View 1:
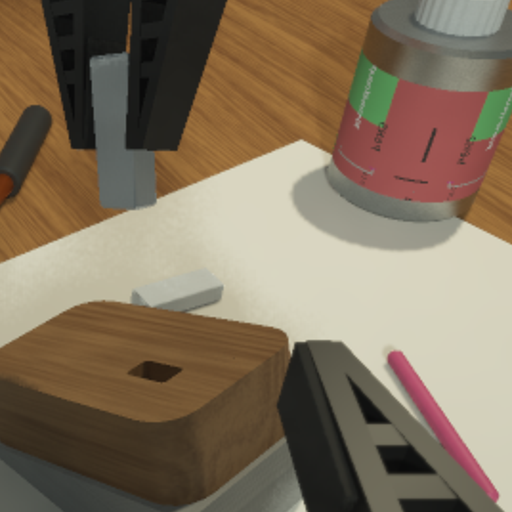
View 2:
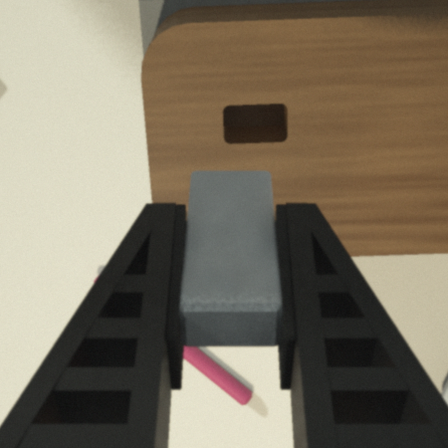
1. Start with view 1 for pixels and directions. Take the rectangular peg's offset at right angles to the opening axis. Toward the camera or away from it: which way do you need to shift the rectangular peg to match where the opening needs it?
Away

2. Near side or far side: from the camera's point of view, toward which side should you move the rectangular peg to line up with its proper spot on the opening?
Far side

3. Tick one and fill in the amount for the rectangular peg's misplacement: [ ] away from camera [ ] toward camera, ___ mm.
Toward camera, 5 mm

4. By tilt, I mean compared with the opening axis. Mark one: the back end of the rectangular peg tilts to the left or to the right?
right

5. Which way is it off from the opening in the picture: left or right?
Right

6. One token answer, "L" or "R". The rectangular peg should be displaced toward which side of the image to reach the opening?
L

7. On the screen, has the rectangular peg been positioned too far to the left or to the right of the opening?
It has been positioned too far to the right.

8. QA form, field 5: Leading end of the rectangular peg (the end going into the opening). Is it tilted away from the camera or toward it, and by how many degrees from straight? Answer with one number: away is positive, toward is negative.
-6.6°

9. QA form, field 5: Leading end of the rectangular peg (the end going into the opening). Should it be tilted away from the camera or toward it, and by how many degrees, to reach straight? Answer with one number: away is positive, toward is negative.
6.6°
